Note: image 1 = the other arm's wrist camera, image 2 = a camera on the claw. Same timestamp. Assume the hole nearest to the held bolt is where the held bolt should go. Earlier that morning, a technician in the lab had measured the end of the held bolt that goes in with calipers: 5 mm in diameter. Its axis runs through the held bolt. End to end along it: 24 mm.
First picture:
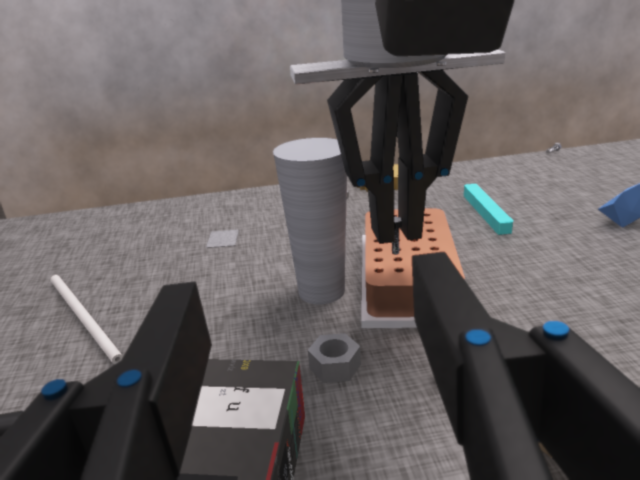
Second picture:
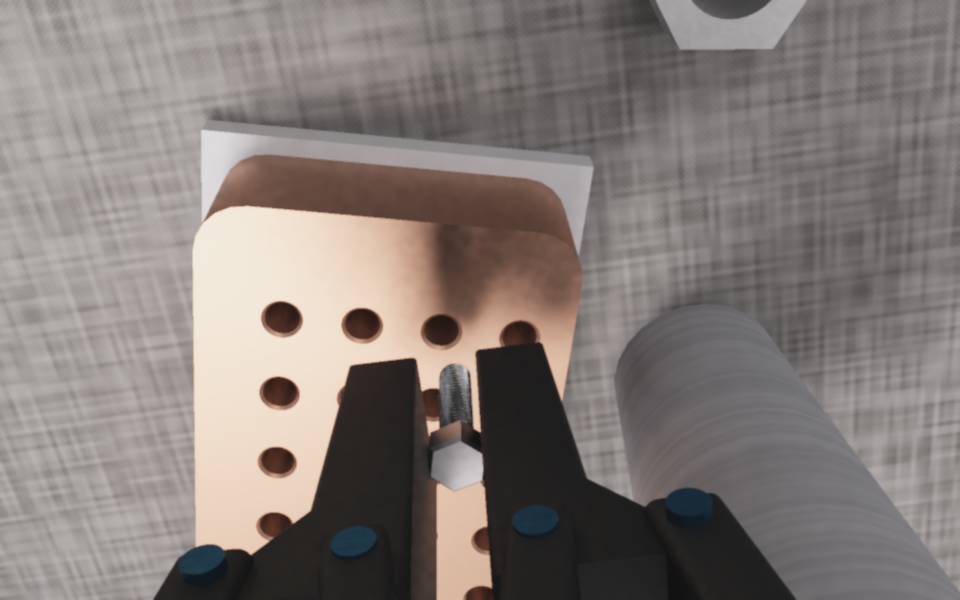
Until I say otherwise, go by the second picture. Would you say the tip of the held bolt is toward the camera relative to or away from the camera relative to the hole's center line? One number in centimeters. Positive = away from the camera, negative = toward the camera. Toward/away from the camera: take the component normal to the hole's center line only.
0.14
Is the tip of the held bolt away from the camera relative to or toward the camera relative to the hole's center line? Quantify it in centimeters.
Away, 0.14 cm
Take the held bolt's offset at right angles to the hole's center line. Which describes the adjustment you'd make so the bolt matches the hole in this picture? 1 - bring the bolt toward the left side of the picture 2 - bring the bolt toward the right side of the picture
1
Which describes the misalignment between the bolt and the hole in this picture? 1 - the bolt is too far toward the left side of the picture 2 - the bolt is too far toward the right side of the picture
2
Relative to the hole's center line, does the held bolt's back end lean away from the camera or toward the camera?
Toward
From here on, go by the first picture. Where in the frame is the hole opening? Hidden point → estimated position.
[399, 269]
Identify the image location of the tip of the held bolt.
[395, 253]
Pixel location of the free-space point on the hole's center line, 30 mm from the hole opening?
[398, 227]
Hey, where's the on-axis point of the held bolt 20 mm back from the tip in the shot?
[395, 225]
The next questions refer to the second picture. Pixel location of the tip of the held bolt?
[454, 376]
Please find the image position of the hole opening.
[441, 332]
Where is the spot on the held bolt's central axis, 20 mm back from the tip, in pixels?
[457, 450]
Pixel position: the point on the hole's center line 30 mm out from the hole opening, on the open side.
[442, 438]
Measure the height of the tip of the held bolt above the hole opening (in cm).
1.15 cm
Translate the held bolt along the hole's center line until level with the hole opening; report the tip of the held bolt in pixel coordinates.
[453, 339]
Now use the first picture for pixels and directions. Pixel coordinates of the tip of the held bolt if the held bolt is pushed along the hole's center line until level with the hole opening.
[395, 268]
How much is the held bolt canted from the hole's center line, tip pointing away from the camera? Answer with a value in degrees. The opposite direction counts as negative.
1.5
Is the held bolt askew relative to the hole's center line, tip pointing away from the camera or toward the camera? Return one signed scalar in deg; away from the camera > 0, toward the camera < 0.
1.5
